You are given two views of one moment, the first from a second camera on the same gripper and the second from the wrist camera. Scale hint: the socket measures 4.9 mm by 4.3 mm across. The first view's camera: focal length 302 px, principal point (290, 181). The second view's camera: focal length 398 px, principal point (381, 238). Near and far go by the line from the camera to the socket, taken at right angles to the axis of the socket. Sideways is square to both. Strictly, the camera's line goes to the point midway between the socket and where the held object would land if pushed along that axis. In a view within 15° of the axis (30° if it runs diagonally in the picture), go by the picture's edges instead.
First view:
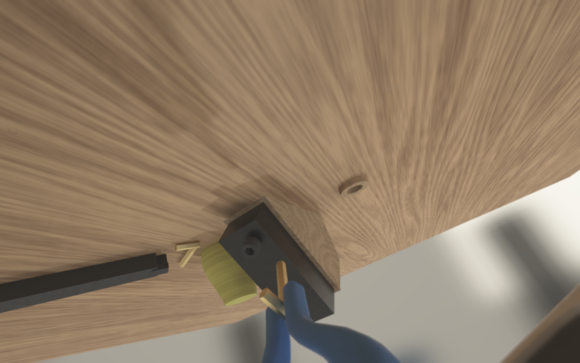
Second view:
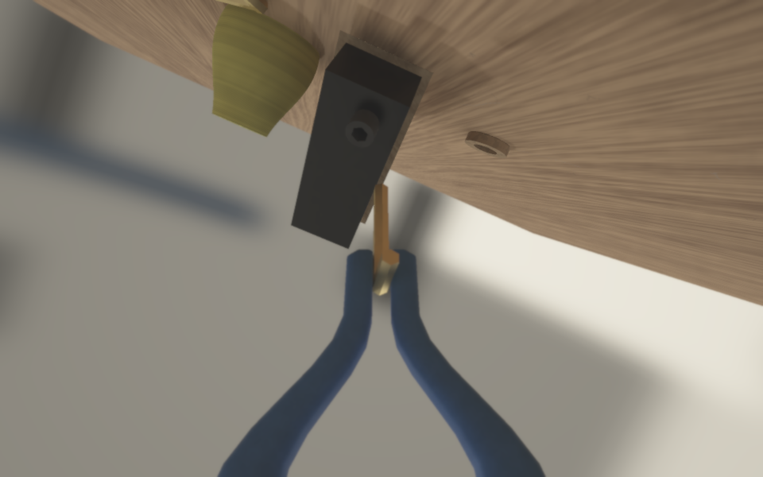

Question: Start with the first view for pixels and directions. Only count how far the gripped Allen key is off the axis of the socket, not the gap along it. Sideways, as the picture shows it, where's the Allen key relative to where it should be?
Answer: Too far right

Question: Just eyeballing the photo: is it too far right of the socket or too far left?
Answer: It's too far right.

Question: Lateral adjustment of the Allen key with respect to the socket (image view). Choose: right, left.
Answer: Left

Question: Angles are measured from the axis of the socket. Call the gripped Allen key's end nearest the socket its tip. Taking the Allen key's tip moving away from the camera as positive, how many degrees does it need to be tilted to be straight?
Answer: -12°

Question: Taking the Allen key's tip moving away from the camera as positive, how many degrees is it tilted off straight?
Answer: 12°

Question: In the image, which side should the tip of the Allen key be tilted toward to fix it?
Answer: Right

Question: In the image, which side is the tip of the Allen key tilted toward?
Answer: Left

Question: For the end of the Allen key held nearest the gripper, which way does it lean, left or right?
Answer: right

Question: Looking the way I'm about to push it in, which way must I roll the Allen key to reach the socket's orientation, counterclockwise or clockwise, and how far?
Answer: Clockwise, 7°.
